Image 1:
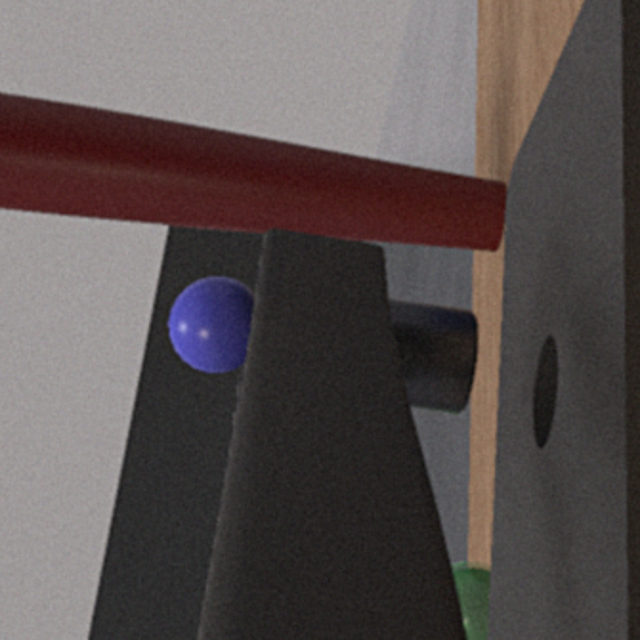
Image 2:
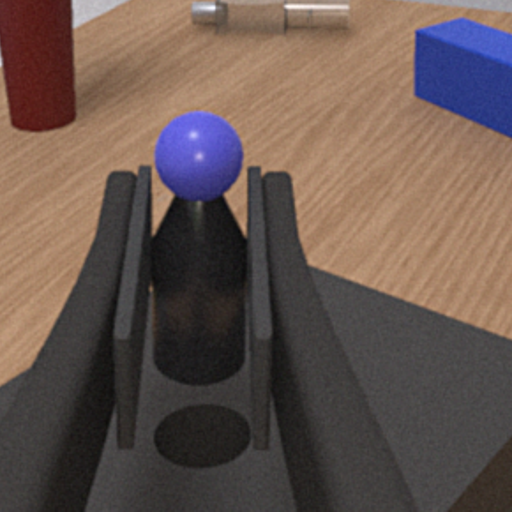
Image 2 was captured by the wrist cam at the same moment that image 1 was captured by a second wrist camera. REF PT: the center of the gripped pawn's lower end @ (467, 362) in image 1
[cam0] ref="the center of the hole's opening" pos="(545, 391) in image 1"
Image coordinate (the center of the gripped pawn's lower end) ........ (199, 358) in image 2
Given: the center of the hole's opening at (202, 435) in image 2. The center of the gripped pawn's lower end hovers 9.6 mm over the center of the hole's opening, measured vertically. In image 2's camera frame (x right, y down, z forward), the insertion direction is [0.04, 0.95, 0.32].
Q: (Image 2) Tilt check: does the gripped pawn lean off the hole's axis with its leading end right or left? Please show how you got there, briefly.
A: Leading end at (199, 358)
30 mm back along its center line: (198, 175)
If it were straight, that would be at (189, 172)
The difference has a component of 9.1 px right
At about 7.29 px/mm, that's 9.1 / 7.29 = 1.2 mm
Its back end leans asin(1.2 / 30) = 2° that way, so its leading end points left
So: Left
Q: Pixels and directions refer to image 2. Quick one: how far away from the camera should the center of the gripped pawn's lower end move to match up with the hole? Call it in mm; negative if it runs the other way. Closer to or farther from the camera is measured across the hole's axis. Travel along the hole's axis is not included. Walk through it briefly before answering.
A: Image 2: leading end at (199, 358), hole at (202, 435)
Image 1: leading end at (467, 362), hole at (545, 391)
Let g be the gap along the axis, d the offset away from image 2's camera, and s the offset to the right in image 2
s ≈ 0.1 mm
In image 2 it looks 10.6 mm out along the axis: 0.79 g + 0.61 d = 10.6
In image 1 it looks 10.3 mm out along the axis: 0.98 g + 0.18 d - 0.1 s = 10.3
Solving: g = 9.6 mm, d = 4.9 mm
So: -4.9
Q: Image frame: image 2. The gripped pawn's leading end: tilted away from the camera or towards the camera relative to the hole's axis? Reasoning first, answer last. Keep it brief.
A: If it were straight, the gripped pawn would be seen about 56° from end-on
It's seen about 54° from end-on
Its back end leans 56 - 54 = 2° towards the camera, so its leading end points away from the camera
So: Away
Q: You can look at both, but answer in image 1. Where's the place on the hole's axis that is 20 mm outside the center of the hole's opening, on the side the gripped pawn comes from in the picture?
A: (388, 371)
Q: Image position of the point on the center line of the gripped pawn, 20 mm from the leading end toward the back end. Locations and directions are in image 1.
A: (315, 339)
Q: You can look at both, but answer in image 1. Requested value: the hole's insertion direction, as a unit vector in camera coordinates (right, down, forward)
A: [0.99, 0.13, 0.02]
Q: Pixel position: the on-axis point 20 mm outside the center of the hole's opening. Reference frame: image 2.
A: (196, 315)
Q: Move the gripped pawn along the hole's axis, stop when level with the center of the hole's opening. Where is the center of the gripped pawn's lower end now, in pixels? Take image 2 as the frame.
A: (202, 413)
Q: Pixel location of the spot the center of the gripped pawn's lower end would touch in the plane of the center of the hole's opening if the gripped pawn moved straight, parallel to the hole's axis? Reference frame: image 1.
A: (540, 371)
